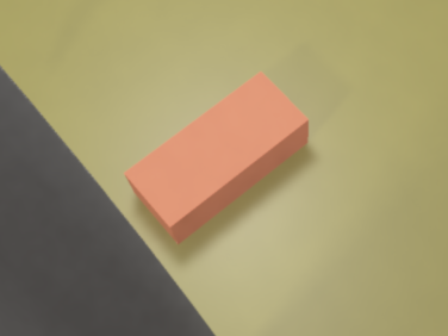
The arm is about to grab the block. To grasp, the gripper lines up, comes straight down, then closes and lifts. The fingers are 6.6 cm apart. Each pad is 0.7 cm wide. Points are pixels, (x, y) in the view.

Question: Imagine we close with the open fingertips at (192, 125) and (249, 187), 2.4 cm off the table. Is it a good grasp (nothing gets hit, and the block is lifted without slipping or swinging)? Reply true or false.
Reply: true
